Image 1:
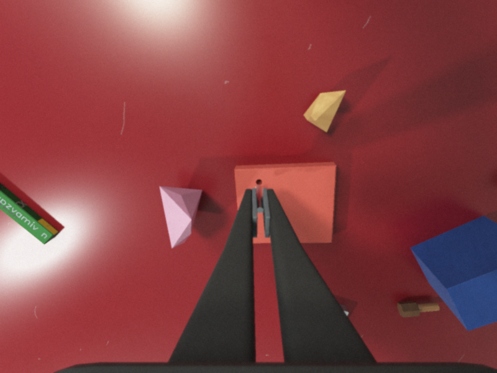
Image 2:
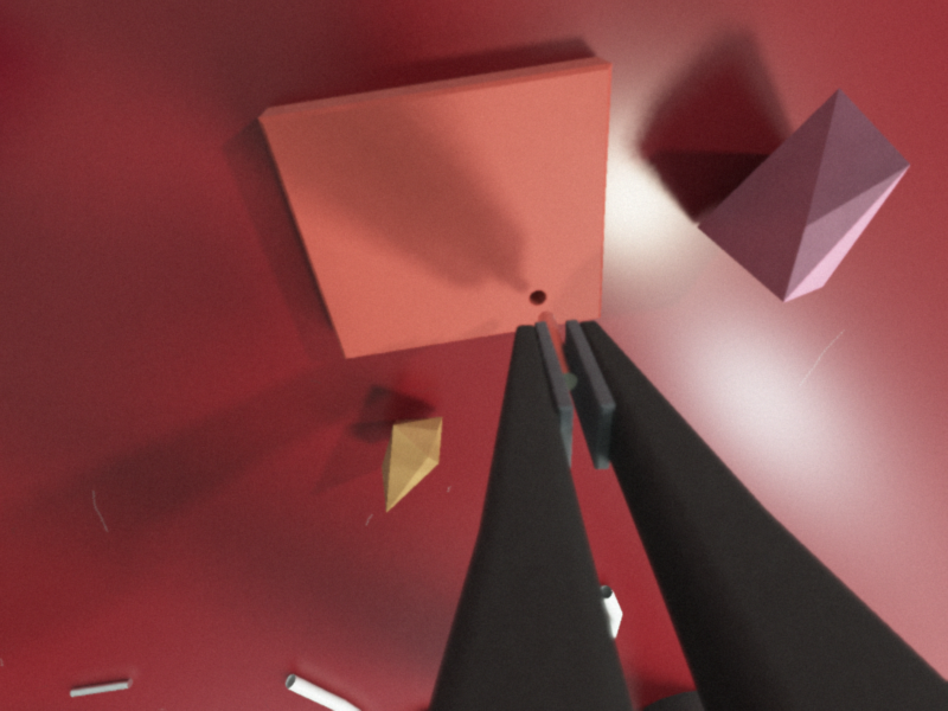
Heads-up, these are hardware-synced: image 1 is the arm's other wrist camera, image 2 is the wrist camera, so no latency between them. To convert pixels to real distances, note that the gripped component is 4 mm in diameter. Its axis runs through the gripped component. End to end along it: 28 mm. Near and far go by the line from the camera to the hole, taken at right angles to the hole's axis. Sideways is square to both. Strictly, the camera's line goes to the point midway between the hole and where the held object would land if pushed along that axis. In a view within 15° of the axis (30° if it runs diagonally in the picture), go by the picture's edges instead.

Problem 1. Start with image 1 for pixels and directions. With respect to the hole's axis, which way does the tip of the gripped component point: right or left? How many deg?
left, 5 deg
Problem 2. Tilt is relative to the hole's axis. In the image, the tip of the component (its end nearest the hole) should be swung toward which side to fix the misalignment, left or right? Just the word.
right
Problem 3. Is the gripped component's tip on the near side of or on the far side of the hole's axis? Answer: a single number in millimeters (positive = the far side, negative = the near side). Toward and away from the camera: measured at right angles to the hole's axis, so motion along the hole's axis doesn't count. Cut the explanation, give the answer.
0.0
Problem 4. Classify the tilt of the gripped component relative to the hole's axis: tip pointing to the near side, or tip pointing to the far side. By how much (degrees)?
near side, 7 deg
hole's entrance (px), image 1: [259, 182]
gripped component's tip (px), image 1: [258, 187]
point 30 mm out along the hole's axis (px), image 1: [256, 199]
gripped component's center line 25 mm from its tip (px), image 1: [259, 207]
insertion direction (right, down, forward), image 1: [0.08, -0.35, 0.93]
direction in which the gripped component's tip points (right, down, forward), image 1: [0.00, -0.48, 0.88]
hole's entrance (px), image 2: [537, 298]
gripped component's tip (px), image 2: [546, 318]
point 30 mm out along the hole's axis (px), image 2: [567, 373]
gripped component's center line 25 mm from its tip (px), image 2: [564, 374]
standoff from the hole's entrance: 9.6 mm
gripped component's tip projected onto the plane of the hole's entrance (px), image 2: [537, 297]
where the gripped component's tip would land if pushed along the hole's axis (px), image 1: [259, 182]
